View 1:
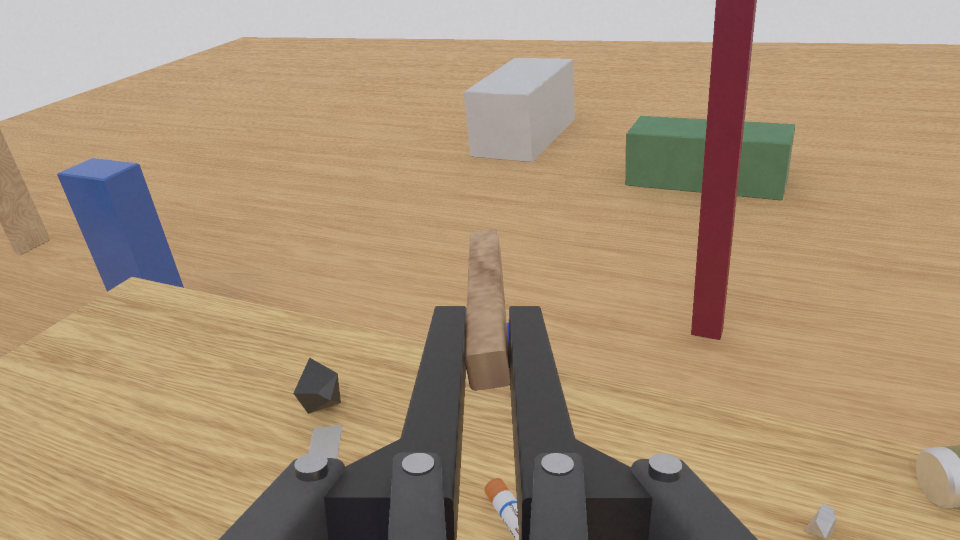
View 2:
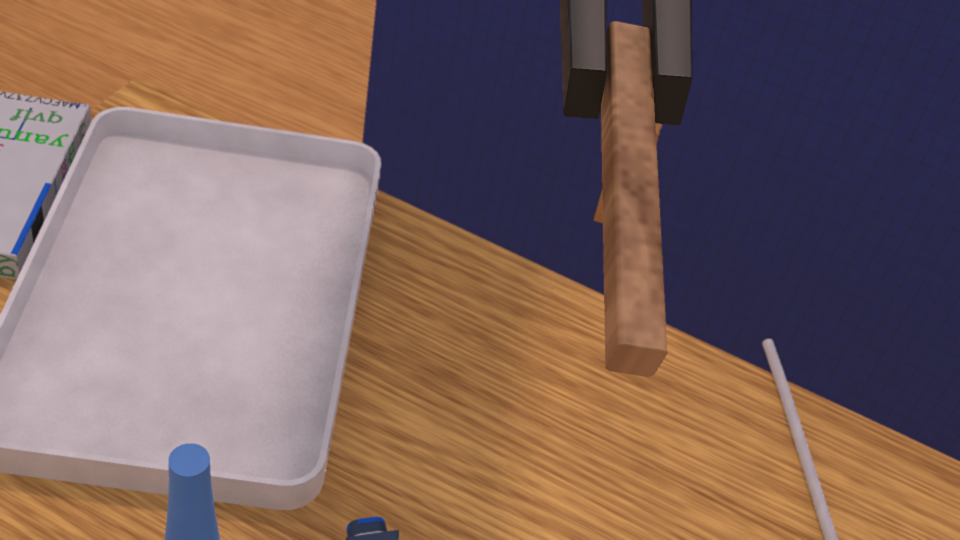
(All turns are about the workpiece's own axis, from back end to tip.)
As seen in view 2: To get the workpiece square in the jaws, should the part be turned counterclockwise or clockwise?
counterclockwise
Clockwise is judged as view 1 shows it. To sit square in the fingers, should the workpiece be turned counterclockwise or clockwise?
clockwise
